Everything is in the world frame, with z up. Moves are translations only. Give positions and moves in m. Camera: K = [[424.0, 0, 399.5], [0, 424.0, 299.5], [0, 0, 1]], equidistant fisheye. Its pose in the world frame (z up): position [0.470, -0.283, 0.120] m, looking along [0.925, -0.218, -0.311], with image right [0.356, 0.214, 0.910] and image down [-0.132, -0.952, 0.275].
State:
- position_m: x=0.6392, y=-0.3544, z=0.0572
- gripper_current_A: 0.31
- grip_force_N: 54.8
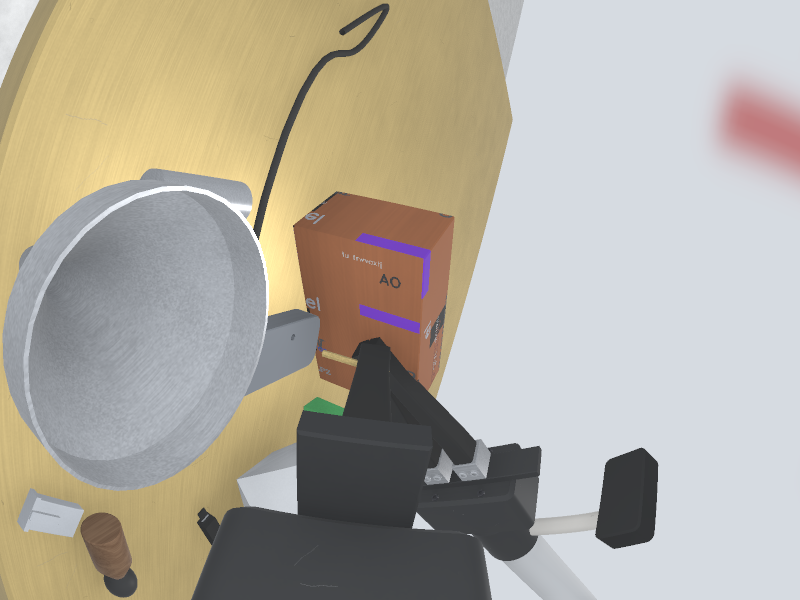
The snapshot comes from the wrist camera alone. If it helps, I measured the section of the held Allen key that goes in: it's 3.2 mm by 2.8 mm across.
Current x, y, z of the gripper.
x=0.6392, y=-0.3544, z=0.0572
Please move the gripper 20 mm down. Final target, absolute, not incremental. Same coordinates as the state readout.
x=0.6392, y=-0.3544, z=0.0372
